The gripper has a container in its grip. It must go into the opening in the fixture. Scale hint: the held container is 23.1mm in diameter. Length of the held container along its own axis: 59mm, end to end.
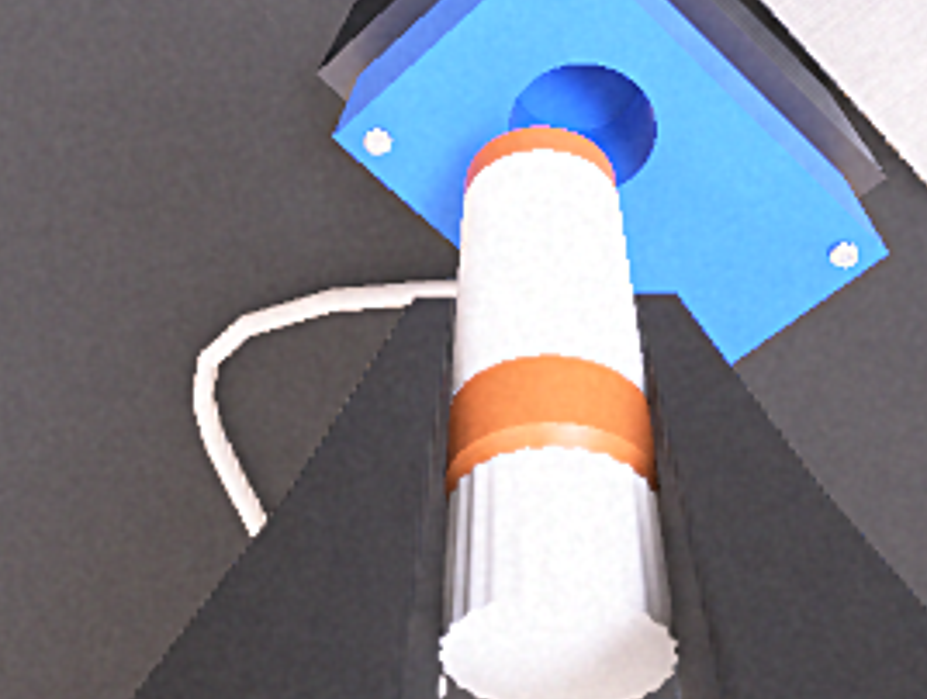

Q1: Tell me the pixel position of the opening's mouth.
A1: (582, 130)

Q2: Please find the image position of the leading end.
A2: (539, 174)

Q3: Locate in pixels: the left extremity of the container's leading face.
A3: (479, 177)

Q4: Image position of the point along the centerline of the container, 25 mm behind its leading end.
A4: (545, 319)

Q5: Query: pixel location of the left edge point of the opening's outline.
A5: (508, 132)

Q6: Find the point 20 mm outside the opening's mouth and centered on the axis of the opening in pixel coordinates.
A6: (590, 208)

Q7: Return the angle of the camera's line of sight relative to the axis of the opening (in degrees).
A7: 32

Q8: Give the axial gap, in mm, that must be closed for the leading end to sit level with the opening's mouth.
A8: 8 mm

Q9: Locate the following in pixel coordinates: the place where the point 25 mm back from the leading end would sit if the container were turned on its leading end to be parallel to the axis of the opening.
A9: (540, 293)

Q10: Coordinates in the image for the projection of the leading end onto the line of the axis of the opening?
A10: (584, 157)

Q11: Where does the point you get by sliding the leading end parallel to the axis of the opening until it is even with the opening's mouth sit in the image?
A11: (539, 146)

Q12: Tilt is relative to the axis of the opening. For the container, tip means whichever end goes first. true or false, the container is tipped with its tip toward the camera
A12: true

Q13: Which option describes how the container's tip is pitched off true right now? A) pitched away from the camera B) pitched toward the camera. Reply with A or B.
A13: B

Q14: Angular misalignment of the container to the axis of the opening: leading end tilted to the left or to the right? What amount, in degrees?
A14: 1° left

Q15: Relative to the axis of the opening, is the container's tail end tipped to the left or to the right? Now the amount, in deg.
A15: 1° right

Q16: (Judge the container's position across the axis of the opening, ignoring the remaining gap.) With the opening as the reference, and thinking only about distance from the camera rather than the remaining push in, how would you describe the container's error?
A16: Further from the camera than the target

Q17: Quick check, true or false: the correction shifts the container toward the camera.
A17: True
